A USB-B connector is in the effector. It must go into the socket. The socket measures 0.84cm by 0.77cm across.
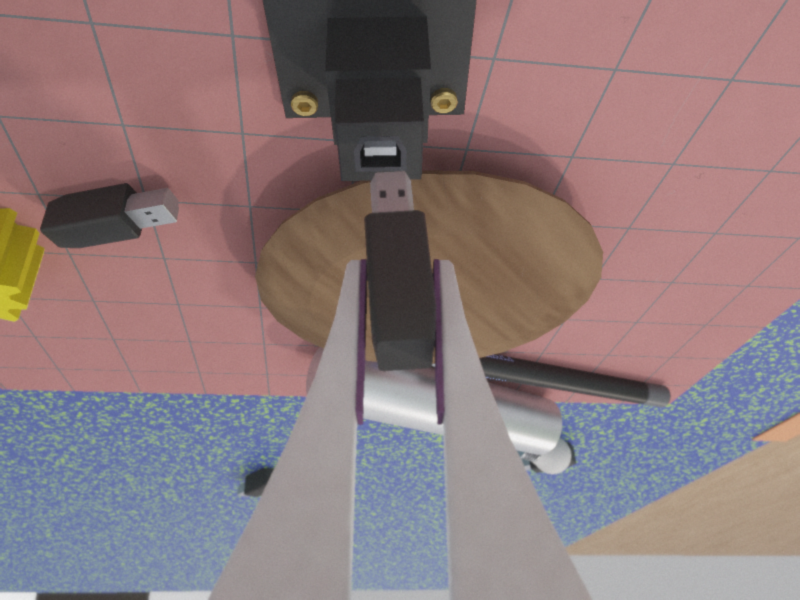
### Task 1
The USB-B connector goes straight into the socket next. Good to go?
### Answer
No. Swing the USB-B connector's tail end 3° left, pivoting on its tip. Move the USB-B connector 1.9 mm left and 0.5 mm away from the camera. Then guide it straight in.
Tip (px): (390, 183)
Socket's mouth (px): (380, 154)
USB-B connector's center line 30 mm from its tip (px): (402, 314)
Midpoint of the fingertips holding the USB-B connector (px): (400, 267)
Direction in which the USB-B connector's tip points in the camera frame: [-0.07, -0.85, 0.52]
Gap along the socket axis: 8.4 mm
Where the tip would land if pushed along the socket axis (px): (389, 152)
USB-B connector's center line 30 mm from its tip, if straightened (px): (394, 315)
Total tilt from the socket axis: 3°
